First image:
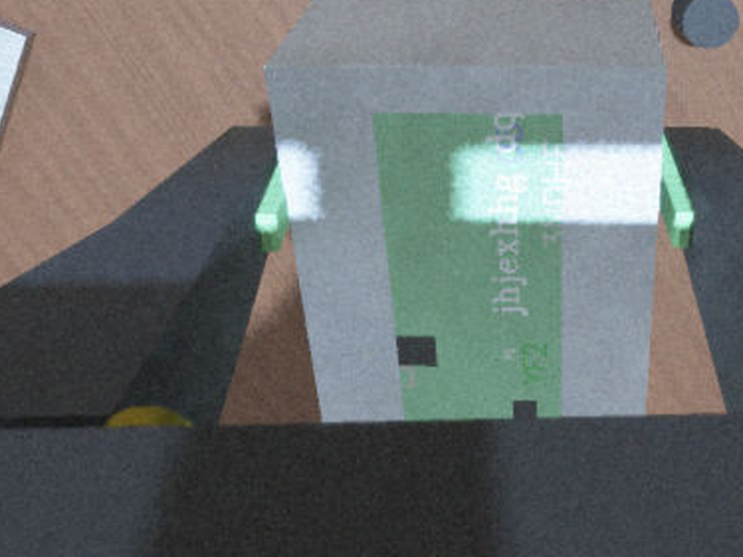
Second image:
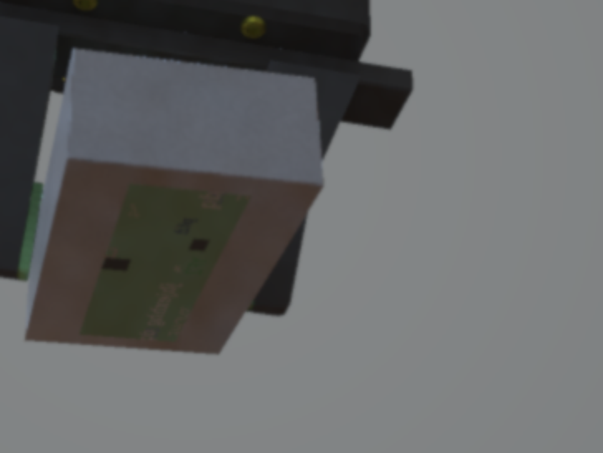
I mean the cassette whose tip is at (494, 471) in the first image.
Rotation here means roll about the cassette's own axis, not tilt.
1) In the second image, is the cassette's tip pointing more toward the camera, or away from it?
Toward
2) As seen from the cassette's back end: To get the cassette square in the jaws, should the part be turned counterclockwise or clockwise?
Counterclockwise
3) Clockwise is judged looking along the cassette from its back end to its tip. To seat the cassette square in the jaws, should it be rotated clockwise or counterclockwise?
Counterclockwise
